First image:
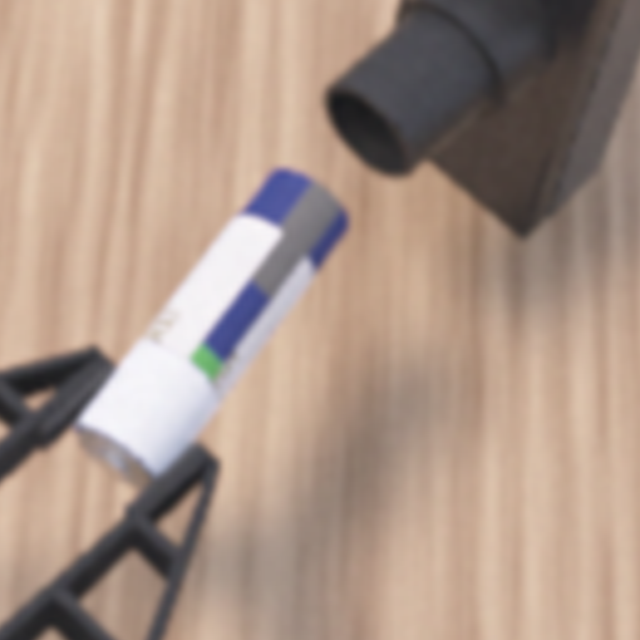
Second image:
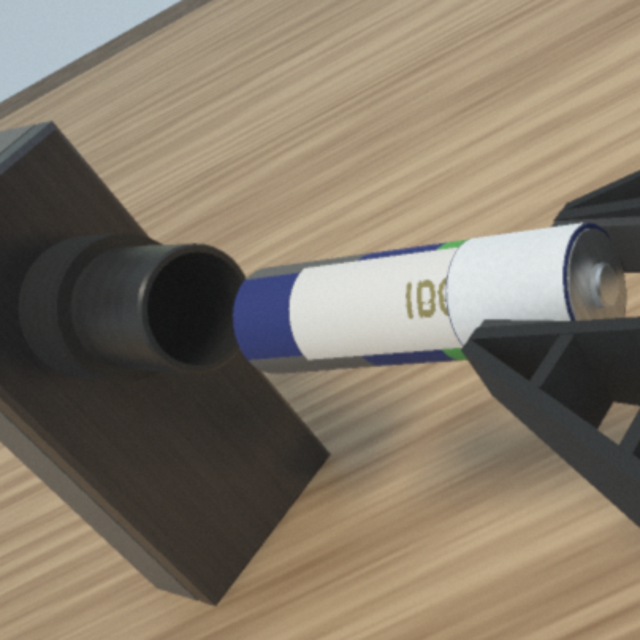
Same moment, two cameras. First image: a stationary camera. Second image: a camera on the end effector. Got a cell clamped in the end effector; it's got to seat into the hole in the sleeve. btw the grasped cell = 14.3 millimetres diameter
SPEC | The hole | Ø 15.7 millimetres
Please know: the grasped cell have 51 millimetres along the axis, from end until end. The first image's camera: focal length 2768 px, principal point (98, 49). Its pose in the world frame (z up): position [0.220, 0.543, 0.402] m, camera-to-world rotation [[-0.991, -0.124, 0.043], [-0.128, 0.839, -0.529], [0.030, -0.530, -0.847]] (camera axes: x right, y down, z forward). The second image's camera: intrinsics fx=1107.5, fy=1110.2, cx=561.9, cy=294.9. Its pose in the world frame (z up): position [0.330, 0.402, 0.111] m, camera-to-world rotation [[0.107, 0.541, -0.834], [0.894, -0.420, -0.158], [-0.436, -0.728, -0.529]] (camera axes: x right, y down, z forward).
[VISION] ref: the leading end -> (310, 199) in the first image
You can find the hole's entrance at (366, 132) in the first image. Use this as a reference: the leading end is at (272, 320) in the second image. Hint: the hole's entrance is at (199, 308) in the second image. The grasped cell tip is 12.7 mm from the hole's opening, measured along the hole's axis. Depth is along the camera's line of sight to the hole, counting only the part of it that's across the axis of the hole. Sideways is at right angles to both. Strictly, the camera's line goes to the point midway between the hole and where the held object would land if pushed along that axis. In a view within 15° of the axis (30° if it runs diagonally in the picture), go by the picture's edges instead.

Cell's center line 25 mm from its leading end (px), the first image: (215, 326)
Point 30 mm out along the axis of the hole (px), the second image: (338, 310)
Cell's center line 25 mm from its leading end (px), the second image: (420, 305)
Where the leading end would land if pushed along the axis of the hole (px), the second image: (217, 319)
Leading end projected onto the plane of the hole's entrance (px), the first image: (368, 147)
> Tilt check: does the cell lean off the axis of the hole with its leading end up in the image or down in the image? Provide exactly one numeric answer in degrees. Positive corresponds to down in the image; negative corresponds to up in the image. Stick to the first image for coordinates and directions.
-10
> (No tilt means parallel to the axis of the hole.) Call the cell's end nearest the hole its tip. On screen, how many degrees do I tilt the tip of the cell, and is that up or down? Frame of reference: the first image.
10°, down
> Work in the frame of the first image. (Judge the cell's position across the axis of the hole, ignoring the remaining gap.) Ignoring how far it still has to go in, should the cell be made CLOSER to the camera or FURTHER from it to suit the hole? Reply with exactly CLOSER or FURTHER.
CLOSER
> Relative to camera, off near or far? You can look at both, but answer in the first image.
Far
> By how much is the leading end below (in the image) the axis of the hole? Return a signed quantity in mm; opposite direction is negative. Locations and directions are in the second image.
1
